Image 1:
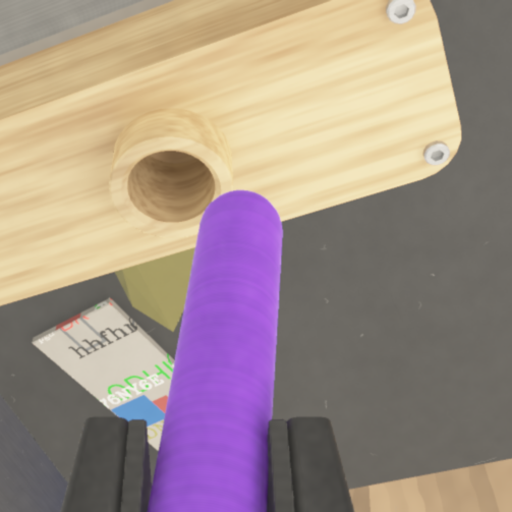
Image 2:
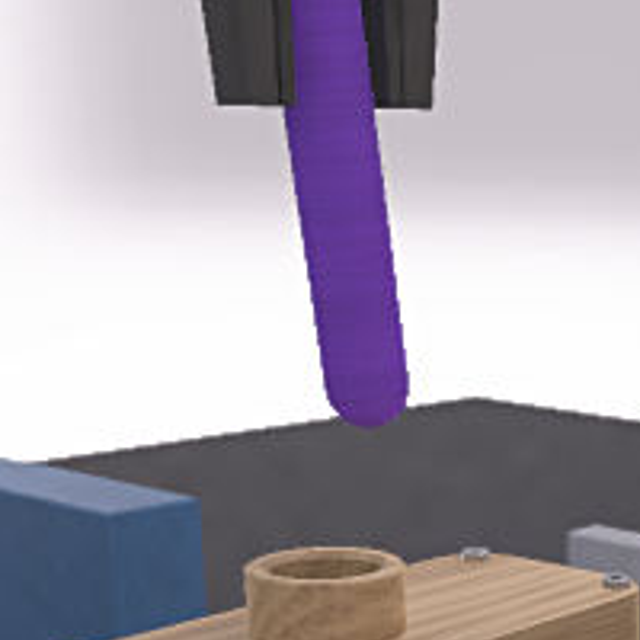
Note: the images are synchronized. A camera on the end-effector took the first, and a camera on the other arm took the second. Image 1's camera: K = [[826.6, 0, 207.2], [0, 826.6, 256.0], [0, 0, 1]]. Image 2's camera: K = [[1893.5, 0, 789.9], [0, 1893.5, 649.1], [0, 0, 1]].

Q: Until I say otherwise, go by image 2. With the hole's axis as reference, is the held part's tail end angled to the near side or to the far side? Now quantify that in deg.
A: Near side, 2.2 deg
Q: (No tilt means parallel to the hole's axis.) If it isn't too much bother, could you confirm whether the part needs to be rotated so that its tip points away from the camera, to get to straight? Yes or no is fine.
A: No
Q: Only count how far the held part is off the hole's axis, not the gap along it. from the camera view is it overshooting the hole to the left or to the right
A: to the right
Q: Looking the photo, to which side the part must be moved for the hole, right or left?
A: Left
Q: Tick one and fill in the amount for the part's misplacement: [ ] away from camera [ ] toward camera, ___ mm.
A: Away from camera, 14 mm
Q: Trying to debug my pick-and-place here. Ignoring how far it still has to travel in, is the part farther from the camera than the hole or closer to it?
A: Farther
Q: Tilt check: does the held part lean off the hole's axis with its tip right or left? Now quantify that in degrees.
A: Right, 5.6 deg
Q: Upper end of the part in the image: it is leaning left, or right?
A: left
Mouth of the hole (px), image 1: (171, 191)
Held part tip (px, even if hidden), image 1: (243, 207)
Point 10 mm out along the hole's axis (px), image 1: (169, 224)
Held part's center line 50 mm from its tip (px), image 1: (212, 465)
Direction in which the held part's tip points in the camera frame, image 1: [0.10, -0.64, 0.76]
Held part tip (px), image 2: (372, 426)
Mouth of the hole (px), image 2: (324, 564)
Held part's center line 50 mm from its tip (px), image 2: (325, 88)
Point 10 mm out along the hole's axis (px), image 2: (321, 498)
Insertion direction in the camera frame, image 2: [-0.02, 0.96, 0.28]
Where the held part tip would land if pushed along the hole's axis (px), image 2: (377, 541)
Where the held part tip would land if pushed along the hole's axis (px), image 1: (240, 145)
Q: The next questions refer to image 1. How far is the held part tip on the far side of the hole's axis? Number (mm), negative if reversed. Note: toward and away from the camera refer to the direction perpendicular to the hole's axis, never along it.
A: -10
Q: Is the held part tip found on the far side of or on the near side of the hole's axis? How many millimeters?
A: Near side, 10 mm
